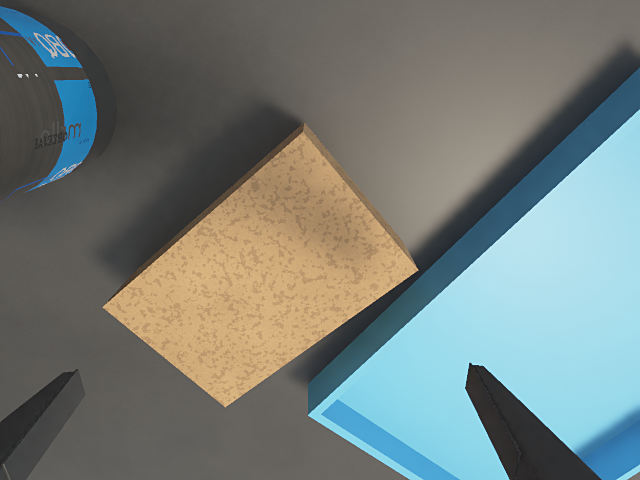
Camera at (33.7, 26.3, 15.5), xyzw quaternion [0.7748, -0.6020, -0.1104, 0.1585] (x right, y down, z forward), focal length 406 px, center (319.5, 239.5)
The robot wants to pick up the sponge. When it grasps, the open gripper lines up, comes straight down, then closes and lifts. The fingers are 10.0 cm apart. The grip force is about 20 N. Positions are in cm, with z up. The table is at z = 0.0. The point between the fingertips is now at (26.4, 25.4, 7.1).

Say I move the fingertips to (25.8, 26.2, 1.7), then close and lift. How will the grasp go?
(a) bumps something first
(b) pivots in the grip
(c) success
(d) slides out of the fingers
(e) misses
a

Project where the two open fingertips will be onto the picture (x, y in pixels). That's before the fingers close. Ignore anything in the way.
(133, 290) and (393, 287)

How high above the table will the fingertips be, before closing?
1.7 cm
